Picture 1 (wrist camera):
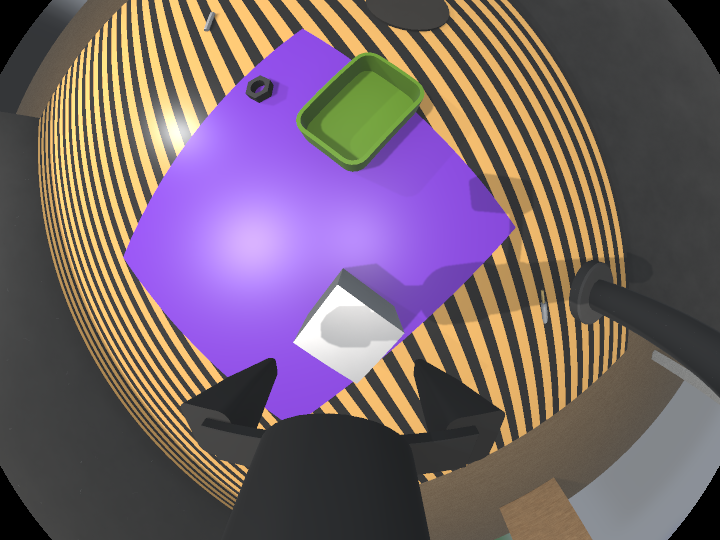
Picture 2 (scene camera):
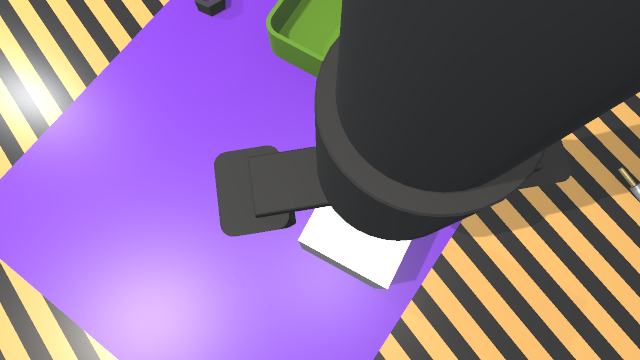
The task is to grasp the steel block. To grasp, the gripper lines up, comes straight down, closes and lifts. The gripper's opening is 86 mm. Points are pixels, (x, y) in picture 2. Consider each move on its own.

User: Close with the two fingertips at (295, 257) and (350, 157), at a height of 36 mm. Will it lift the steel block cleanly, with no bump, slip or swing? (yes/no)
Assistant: no

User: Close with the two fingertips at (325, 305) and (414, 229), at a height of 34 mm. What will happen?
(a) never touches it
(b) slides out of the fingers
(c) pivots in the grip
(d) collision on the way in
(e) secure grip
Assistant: d
